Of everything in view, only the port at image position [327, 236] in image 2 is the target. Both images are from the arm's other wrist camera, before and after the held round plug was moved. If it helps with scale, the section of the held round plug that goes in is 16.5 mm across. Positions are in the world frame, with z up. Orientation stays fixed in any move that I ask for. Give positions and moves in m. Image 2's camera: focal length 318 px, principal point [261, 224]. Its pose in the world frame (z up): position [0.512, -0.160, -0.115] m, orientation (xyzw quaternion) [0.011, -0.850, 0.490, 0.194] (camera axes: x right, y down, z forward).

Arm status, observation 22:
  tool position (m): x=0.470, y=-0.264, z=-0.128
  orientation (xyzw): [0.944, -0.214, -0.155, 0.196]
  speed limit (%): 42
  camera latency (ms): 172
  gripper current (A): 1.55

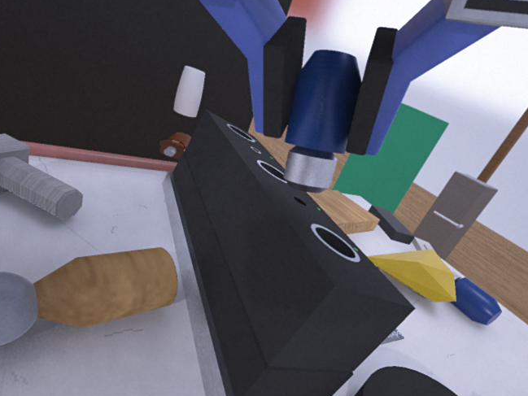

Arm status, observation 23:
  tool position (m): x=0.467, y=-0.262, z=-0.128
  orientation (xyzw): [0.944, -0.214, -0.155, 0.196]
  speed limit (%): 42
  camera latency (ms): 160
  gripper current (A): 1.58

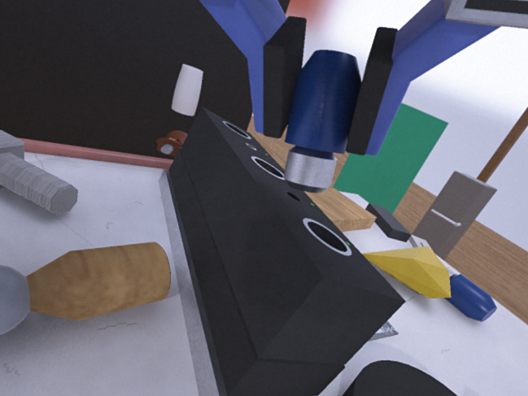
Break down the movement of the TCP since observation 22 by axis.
x=-0.003, y=0.002, z=0.000
